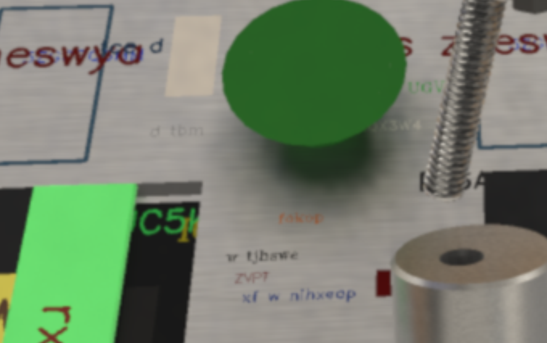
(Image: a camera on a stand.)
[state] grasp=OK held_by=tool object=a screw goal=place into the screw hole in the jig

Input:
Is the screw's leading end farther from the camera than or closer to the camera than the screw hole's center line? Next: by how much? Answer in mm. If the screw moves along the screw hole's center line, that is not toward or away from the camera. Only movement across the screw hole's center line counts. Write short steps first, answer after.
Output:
Leading end at (443, 191), screw hole at (461, 257)
Gap along the axis ≈ 21.5 mm
Pushed straight in, it lands at (446, 263)
Its miss has a component of 5.1 px closer to the camera
Scale that way ≈ 1.31 px/mm
Offset = 5.1 / 1.31 = 3.9 mm
Final answer: 3.9 mm closer

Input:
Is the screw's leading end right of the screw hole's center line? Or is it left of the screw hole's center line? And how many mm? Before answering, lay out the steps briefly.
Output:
Leading end at (443, 191), screw hole at (461, 257)
Gap along the axis ≈ 21.5 mm
Pushed straight in, it lands at (446, 263)
Its miss has a component of 15.8 px left
Scale that way ≈ 3.52 px/mm
Offset = 15.8 / 3.52 = 4.5 mm
Final answer: 4.5 mm left

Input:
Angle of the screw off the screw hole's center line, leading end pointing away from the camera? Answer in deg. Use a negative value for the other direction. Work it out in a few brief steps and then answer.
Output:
If it were straight, the screw would be seen about 71° from end-on
It's seen about 59° from end-on
Its back end leans 71 - 59 = 12° closer to the camera, so its leading end points farther from the camera
Final answer: 12

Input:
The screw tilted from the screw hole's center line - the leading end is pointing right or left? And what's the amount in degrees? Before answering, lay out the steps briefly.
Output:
Leading end at (443, 191)
50 mm back along its center line: (477, 34)
If it were straight, that would be at (436, 18)
The difference has a component of 40.5 px right
At about 3.68 px/mm, that's 40.5 / 3.68 = 11.0 mm
Its back end leans asin(11.0 / 50) = 13° that way, so its leading end points left
Final answer: 13 degrees left

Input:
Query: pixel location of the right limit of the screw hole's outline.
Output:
(484, 255)

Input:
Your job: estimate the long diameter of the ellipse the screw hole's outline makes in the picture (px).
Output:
45

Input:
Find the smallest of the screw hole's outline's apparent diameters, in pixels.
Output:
17

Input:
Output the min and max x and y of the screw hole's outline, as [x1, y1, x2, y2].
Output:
[439, 248, 484, 266]

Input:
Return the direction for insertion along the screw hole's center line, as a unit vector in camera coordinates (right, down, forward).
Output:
[0.02, 0.98, 0.18]

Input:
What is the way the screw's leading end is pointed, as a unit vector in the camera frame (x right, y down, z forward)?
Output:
[-0.23, 0.90, 0.36]

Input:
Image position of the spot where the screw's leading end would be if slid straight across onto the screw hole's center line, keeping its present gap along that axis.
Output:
(458, 185)
